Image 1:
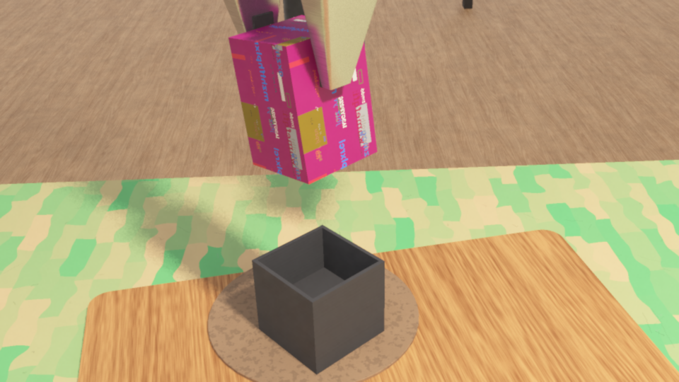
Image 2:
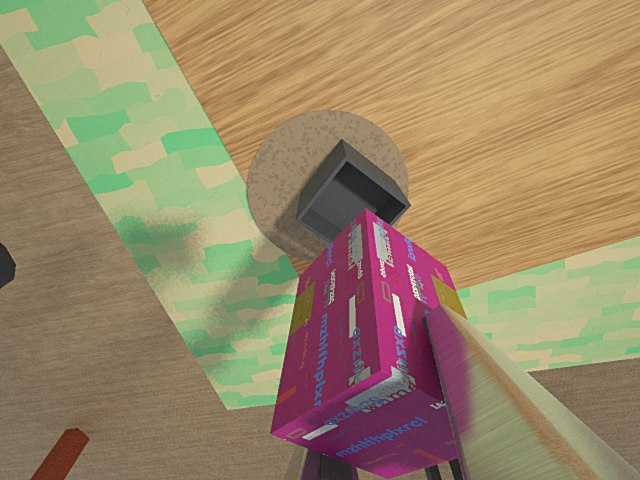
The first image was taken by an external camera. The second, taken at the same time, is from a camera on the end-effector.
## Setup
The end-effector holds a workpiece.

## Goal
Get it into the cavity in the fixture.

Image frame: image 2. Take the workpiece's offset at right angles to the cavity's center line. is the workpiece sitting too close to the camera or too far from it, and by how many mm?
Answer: too close to the camera, 1.0 mm
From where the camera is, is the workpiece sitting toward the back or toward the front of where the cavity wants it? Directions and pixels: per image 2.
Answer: front
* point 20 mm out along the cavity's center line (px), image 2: (355, 227)
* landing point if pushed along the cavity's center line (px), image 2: (355, 210)
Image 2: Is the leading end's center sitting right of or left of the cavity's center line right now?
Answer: right
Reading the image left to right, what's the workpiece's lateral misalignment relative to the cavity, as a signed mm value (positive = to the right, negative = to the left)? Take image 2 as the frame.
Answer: +2.3 mm
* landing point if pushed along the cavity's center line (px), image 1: (319, 262)
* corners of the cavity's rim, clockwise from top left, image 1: (257, 260), (322, 227), (378, 261), (313, 298)
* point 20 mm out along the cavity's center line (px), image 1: (316, 230)
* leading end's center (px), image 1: (314, 158)
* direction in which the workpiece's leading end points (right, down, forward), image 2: [0.08, -0.59, 0.81]
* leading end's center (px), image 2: (370, 270)
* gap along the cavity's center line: 65.1 mm
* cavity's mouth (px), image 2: (352, 213)
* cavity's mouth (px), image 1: (317, 260)
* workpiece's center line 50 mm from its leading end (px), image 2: (379, 378)
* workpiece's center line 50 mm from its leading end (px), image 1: (299, 62)
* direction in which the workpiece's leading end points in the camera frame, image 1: [0.13, 0.90, 0.41]
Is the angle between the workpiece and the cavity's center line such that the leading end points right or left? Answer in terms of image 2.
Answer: right
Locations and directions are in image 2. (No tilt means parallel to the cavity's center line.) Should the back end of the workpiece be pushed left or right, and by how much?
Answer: Right, 6°
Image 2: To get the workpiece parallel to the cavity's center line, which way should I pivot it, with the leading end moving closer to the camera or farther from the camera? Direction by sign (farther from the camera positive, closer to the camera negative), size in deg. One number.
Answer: 6
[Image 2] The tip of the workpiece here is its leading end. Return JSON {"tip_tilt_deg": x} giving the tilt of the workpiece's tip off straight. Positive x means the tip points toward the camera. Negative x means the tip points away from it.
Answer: {"tip_tilt_deg": 6}
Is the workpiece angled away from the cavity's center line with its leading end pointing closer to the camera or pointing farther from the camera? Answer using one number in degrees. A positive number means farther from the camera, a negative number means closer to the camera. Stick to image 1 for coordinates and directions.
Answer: -6
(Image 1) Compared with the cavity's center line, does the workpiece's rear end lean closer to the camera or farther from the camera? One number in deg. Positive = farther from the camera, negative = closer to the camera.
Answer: 6
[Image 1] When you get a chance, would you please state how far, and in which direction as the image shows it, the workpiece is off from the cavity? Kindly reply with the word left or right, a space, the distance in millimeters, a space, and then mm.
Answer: right 1.0 mm
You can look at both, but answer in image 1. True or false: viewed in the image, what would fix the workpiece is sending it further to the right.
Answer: False
